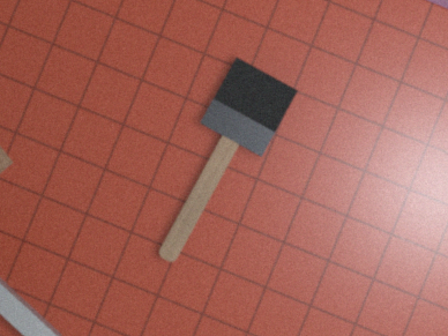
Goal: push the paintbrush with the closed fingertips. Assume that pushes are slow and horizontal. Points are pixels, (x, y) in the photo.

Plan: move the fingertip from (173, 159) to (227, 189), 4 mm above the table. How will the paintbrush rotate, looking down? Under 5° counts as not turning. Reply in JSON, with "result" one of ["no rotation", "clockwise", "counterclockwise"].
{"result": "counterclockwise"}
